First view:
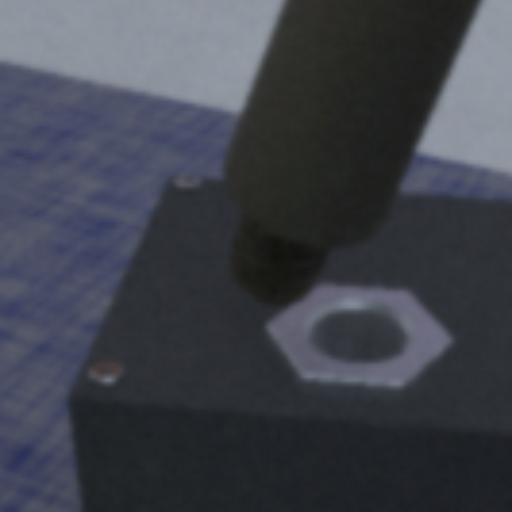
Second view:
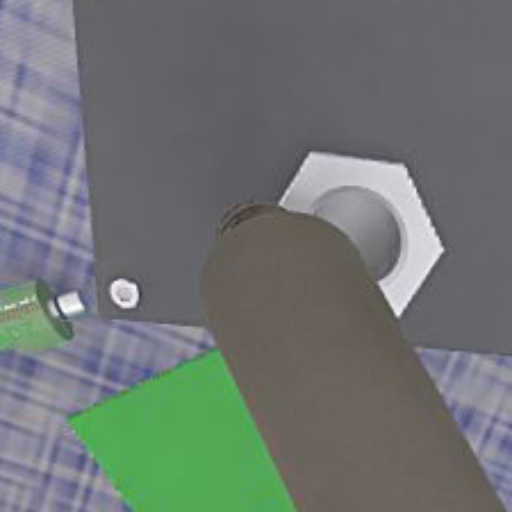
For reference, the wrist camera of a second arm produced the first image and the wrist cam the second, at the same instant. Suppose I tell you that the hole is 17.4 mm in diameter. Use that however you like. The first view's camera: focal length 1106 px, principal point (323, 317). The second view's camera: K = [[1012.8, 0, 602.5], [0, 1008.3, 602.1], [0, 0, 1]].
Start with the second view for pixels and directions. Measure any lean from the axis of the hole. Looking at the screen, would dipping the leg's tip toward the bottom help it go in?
Yes
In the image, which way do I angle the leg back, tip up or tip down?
Tip down
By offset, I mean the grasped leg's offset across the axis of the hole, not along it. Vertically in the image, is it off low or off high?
High
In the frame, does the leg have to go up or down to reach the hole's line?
It has to go down in the frame.
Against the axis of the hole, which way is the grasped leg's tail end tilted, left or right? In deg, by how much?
right, 15 degrees
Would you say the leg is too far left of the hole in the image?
Yes
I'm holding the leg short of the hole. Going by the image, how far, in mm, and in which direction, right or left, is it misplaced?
15.9 mm, left
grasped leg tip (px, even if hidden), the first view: (270, 273)
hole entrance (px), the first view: (359, 330)
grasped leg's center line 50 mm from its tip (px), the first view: (365, 42)
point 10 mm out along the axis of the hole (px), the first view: (362, 283)
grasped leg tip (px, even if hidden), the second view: (261, 243)
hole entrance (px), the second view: (355, 241)
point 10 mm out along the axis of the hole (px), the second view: (353, 249)
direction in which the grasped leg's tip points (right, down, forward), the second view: [-0.43, -0.63, 0.65]
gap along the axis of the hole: 11.0 mm
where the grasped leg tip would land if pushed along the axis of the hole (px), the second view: (267, 234)
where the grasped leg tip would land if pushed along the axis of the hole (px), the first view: (269, 325)
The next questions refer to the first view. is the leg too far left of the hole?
yes
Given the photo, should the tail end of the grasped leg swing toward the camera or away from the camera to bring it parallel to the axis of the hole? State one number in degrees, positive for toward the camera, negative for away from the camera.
-14
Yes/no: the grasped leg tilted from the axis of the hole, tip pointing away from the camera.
yes
